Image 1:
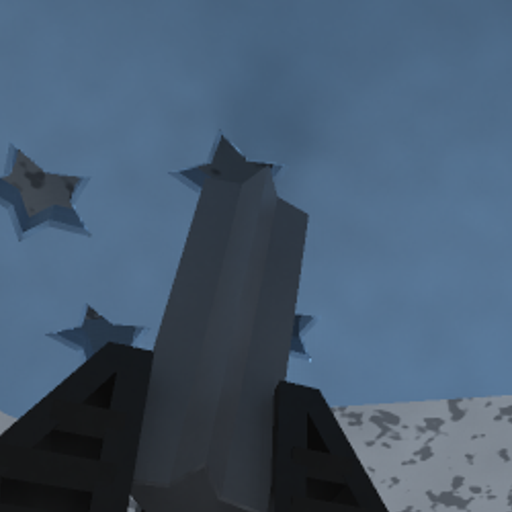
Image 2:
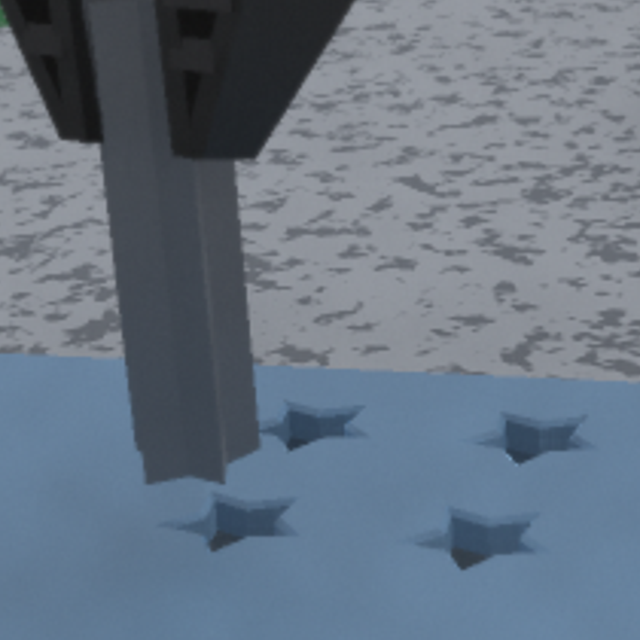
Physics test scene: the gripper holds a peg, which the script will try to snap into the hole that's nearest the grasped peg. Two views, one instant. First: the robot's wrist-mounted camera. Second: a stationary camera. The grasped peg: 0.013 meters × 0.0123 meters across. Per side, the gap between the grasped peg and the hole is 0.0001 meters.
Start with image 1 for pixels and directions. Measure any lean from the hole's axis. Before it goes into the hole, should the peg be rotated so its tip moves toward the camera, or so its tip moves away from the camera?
It should be rotated so its tip moves toward the camera.
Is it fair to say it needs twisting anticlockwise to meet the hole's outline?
Yes
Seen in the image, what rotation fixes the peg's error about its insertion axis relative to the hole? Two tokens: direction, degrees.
anticlockwise 26.7
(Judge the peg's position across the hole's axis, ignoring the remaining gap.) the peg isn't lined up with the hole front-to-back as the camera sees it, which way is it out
forward, toward the camera
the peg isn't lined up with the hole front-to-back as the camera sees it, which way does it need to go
back, away from the camera
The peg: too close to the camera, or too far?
Too close
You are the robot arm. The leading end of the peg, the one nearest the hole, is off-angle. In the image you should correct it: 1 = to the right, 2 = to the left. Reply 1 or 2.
2
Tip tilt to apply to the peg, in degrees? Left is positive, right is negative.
+2.4°
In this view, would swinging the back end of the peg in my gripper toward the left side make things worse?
Yes
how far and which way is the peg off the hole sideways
2.8 mm right
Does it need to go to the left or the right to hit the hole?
left
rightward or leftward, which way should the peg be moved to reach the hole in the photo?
leftward
